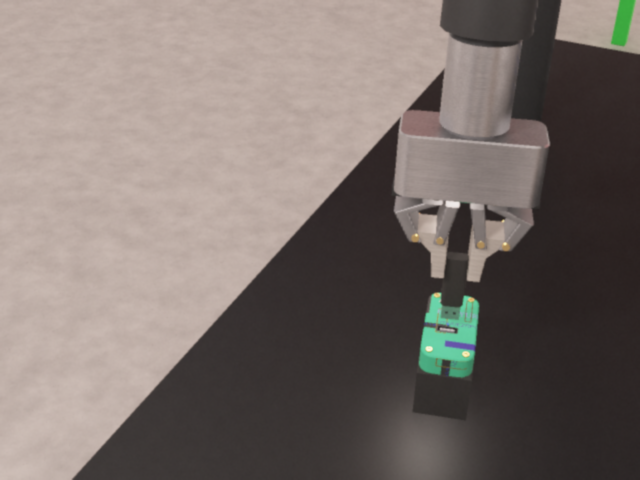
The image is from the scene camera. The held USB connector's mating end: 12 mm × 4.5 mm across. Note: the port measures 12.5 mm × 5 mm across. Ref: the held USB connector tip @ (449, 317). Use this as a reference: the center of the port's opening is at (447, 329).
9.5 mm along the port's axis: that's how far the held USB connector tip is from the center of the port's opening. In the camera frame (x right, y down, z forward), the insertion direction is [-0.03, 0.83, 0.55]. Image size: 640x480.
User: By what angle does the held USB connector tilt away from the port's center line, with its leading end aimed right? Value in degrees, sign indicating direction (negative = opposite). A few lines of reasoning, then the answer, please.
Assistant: Leading end at (449, 317)
50 mm back along its center line: (457, 256)
If it were straight, that would be at (457, 254)
The difference has a component of 0.0 px right
At about 1.62 px/mm, that's 0.0 / 1.62 = 0.0 mm
Its upper end leans asin(0.0 / 50) = 0° that way
Answer: 0

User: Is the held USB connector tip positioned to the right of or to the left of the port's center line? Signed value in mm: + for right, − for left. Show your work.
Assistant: Leading end at (449, 317), port at (447, 329)
Gap along the axis ≈ 9.5 mm
Pushed straight in, it lands at (448, 328)
Its miss has a component of 0.9 px right
Scale that way ≈ 1.53 px/mm
Offset = 0.9 / 1.53 = 0.6 mm
Answer: 0.6

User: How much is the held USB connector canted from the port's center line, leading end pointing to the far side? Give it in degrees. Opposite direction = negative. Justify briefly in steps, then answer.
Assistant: Leading end at (449, 317)
50 mm back along its center line: (457, 256)
If it were straight, that would be at (457, 254)
The difference has a component of 2.7 px to the near side
At about 0.89 px/mm, that's 2.7 / 0.89 = 3.0 mm
Its upper end leans asin(3.0 / 50) = 3° that way, so its leading end points to the far side
Answer: 3

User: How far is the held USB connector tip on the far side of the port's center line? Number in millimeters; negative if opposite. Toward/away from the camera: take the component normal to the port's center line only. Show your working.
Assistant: Leading end at (449, 317), port at (447, 329)
Gap along the axis ≈ 9.5 mm
Pushed straight in, it lands at (448, 328)
Its miss has a component of 1.0 px to the far side
Scale that way ≈ 0.94 px/mm
Offset = 1.0 / 0.94 = 1.1 mm
Answer: 1.1

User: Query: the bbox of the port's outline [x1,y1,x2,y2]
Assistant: [437, 325, 456, 333]

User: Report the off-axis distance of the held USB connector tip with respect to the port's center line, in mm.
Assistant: 1.2 mm
